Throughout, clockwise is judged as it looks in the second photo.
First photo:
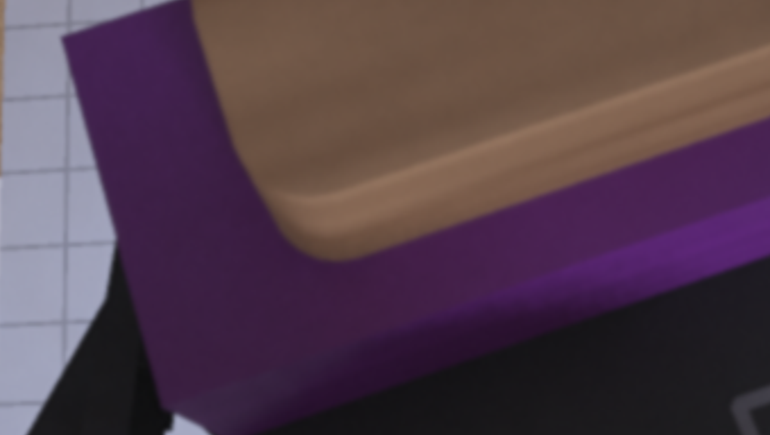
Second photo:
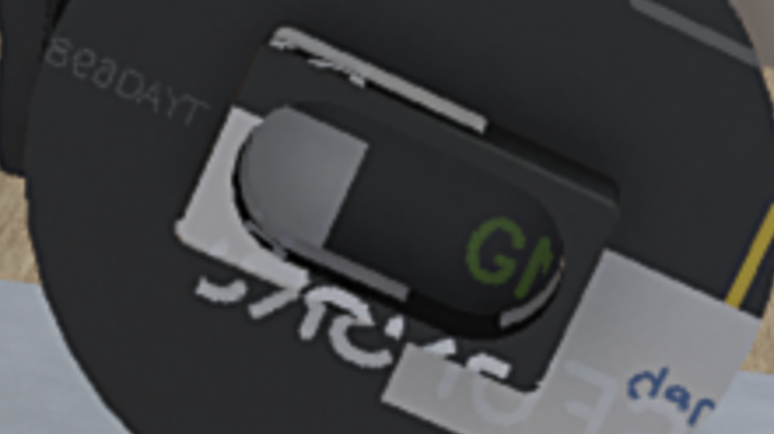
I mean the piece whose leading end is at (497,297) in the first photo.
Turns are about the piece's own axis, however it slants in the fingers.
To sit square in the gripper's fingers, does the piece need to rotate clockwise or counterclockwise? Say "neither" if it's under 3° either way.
counterclockwise
